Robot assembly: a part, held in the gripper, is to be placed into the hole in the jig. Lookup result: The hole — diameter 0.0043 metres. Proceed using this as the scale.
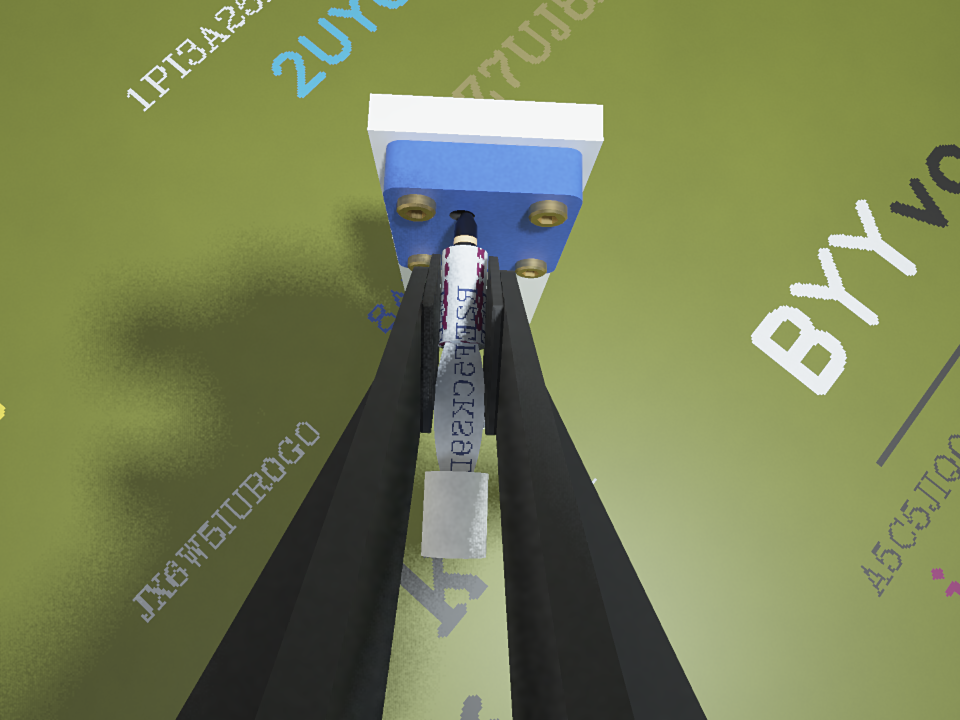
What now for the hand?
Move the part 1 mm left and 1 mm away from the camera. Then push it straight in.
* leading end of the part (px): x=466, y=214
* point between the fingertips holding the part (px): x=462, y=310
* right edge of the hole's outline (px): x=474, y=216
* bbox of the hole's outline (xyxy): [450, 210, 473, 220]
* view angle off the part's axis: 64.8°
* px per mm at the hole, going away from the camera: 2.4
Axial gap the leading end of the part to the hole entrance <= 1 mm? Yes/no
yes
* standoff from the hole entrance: 0 mm
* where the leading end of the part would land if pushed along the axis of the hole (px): x=466, y=213
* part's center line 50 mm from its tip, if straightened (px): x=455, y=504
